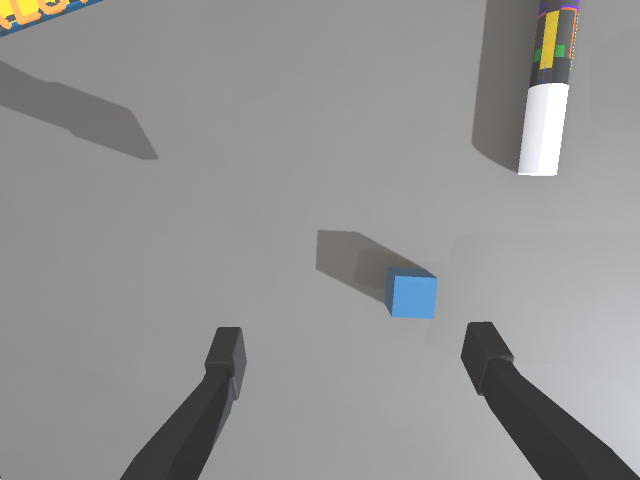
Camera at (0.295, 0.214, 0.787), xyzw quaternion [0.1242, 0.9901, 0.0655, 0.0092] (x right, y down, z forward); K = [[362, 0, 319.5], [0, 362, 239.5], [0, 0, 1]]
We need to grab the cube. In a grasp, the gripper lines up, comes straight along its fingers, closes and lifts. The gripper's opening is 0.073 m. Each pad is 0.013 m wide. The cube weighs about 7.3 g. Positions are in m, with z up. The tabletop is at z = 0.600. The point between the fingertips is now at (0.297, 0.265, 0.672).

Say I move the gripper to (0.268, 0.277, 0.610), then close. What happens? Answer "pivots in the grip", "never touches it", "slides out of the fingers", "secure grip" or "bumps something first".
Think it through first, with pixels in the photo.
Open fingertips: (331, 301) and (476, 298)
Their height above the table: 0.010 m
Way in: clear.
The fingers overlap it by 0.012 m from their tips.
Width at the pads: 0.020 m
Once gripped, the pads press on it head-on.
Weight: about 7.3 g
Center of mass: (409, 291)
The pads can hold that.
Answer: secure grip

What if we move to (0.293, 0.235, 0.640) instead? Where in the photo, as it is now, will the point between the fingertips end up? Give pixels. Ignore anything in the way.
(337, 240)

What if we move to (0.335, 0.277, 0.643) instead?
(264, 362)

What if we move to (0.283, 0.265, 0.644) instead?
(381, 306)

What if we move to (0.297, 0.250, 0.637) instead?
(337, 275)

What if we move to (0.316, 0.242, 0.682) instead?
(274, 300)
